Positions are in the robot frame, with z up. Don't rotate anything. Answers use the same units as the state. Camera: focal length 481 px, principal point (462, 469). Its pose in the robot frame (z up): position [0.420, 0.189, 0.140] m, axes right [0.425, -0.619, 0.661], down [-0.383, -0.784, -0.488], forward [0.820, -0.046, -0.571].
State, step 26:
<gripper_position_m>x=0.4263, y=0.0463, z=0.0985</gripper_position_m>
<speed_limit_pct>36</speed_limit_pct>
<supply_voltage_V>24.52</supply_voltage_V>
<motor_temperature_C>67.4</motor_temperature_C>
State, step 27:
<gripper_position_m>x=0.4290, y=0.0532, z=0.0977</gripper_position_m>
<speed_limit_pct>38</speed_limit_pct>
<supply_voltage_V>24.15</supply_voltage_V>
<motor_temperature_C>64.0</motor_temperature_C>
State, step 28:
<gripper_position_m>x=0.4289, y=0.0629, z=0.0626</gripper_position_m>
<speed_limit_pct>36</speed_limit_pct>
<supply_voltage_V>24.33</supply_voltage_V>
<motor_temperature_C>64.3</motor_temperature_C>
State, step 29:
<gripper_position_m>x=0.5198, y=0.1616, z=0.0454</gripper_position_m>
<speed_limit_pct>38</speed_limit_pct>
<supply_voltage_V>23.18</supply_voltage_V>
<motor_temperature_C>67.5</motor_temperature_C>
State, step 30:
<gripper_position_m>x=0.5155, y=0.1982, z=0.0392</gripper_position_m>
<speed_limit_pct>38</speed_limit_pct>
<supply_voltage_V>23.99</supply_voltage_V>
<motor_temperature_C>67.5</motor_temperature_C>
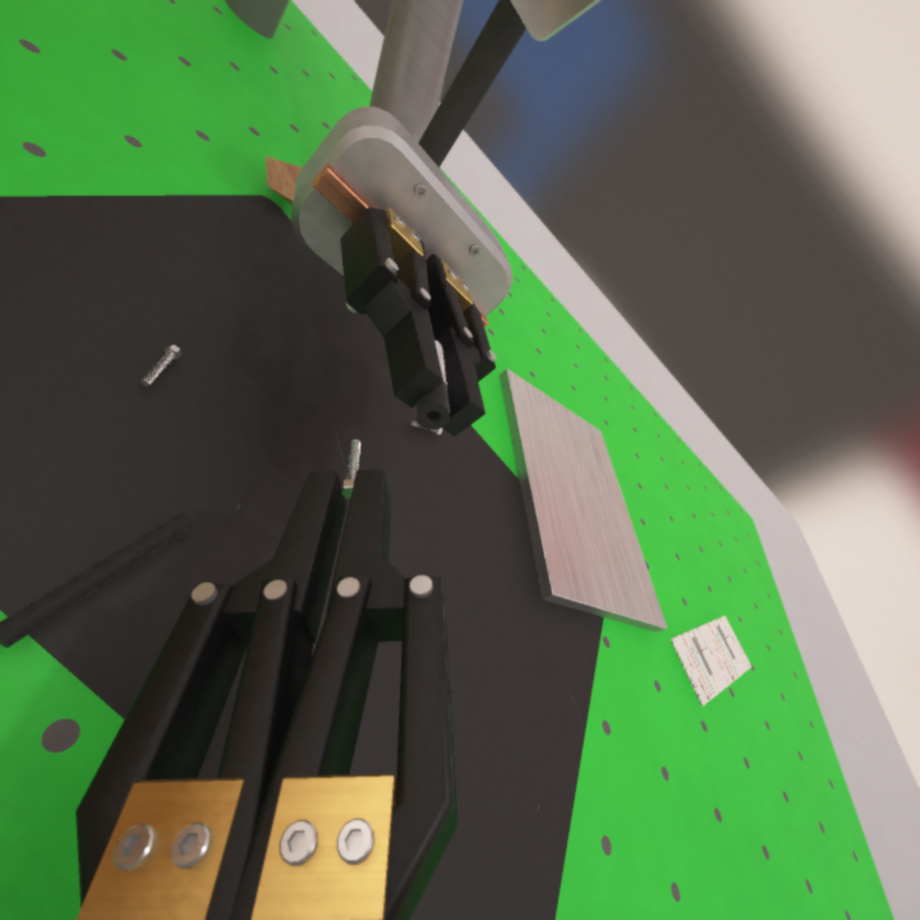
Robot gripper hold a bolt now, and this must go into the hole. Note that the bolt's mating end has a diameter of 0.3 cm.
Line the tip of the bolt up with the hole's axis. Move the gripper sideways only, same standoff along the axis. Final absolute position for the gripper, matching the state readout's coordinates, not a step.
x=0.5255, y=0.1884, z=0.0603
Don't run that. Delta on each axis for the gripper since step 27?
x=0.0865, y=0.1450, z=-0.0585
